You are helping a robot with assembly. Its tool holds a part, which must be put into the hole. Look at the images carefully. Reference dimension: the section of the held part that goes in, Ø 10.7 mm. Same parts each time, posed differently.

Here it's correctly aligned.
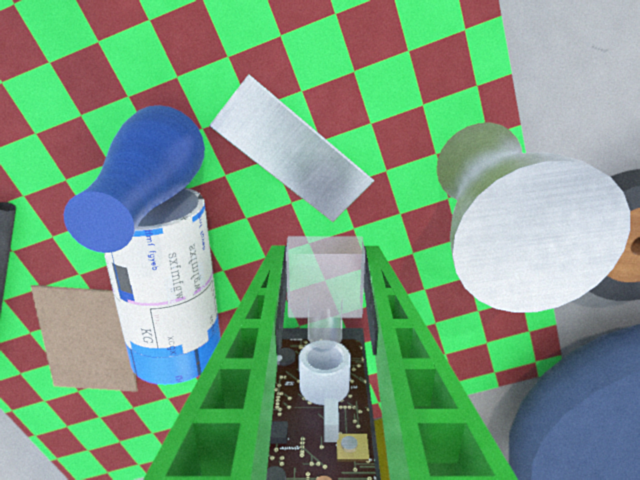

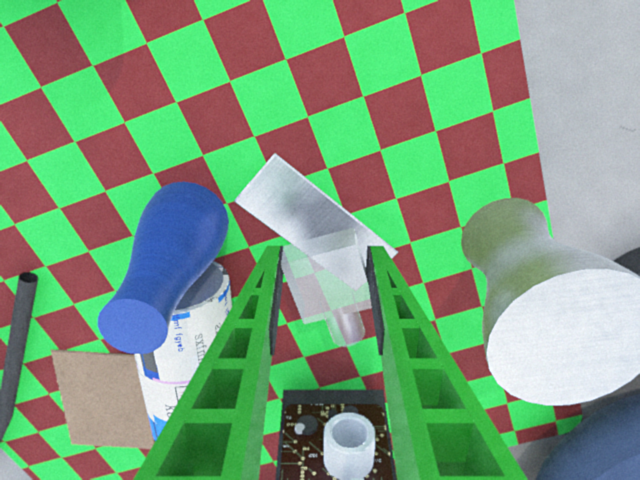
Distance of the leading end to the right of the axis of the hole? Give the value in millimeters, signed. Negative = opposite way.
-1

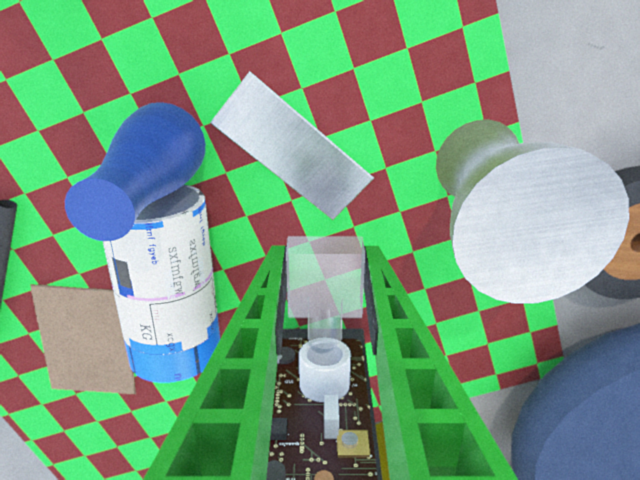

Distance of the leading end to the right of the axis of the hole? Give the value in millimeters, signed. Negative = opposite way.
0

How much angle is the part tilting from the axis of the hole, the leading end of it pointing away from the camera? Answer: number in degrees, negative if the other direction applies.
2

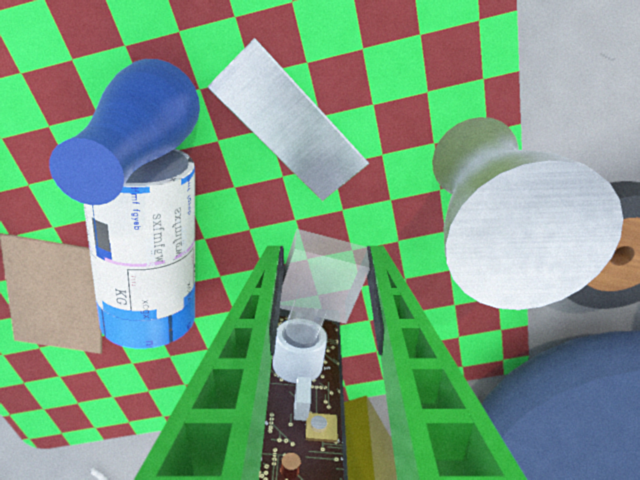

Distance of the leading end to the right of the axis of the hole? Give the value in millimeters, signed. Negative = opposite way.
0

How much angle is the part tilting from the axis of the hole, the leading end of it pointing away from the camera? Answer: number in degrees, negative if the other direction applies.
2

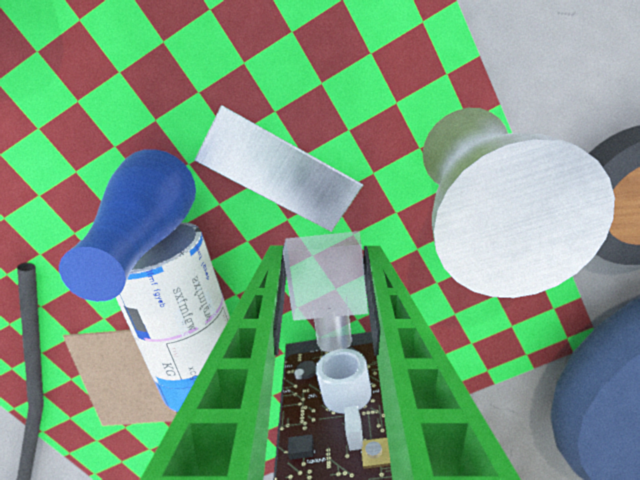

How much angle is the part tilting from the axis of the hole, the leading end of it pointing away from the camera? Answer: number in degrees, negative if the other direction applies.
-7

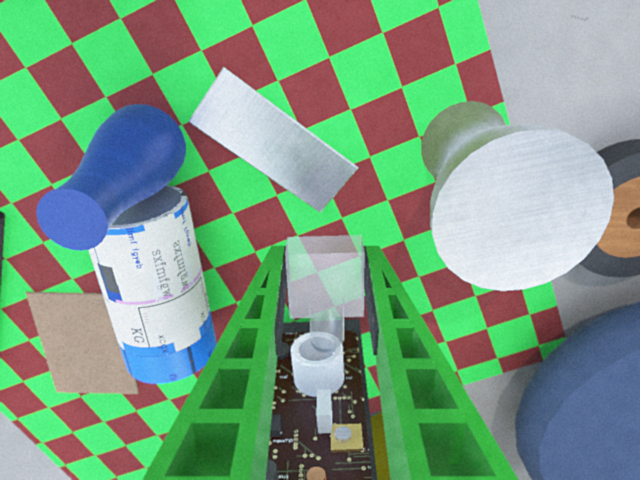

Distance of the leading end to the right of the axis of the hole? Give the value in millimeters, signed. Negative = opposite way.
4

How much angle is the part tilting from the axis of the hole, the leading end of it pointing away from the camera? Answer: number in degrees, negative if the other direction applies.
0

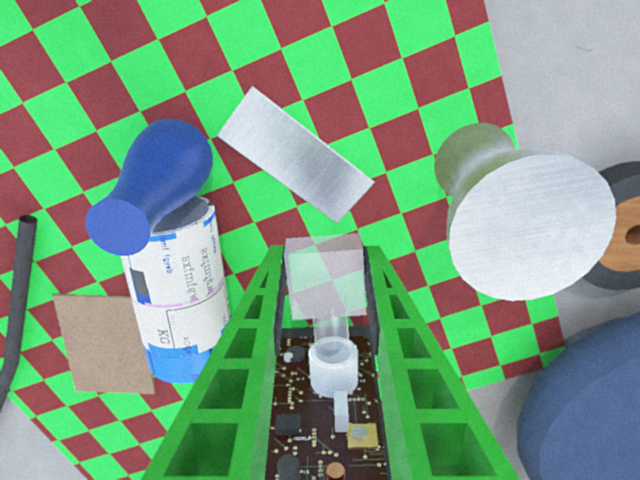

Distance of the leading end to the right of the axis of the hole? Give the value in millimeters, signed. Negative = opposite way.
0

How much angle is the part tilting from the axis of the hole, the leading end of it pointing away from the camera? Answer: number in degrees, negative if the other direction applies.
-1

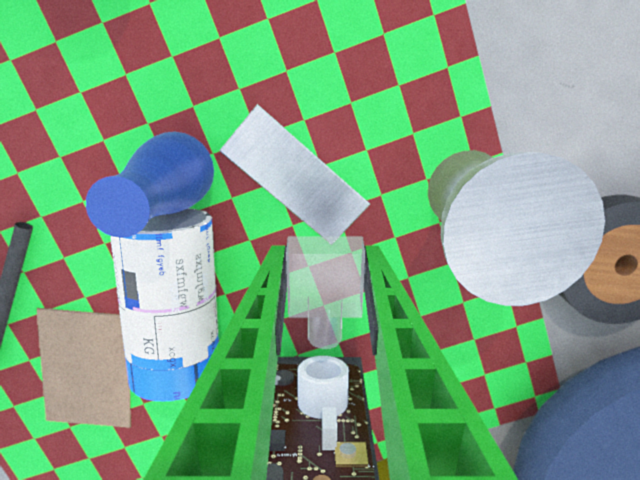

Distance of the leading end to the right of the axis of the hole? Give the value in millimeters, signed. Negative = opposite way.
0

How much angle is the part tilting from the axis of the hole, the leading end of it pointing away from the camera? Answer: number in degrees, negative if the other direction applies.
11
